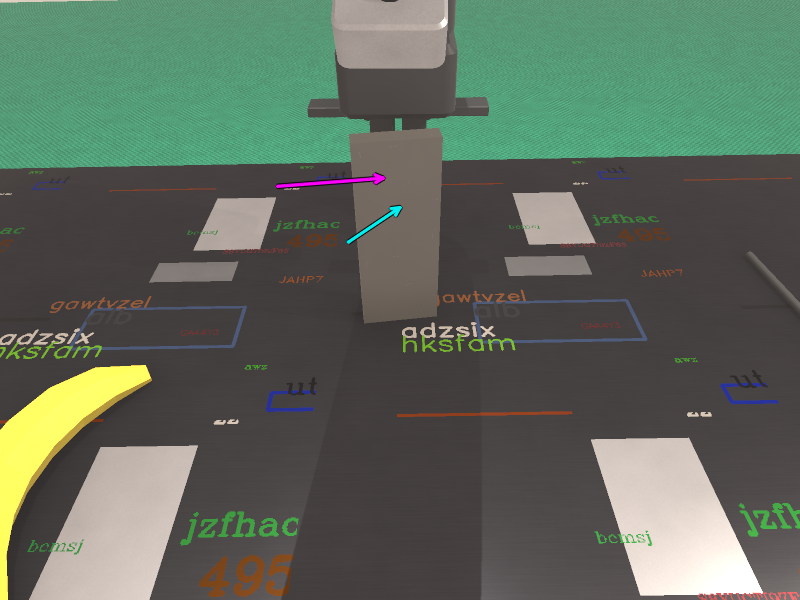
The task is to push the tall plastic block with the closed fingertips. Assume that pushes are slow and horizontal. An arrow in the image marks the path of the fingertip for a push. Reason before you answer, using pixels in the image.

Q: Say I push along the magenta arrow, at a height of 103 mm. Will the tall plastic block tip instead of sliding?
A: Center of mass: [397, 235]
Path: [277, 186] to [383, 178]
The push is 103 mm up, and the edge of the base is 25 mm past the center of mass.
Tipping takes table friction over about 0.2, and most tables have more.
Answer: Yes.
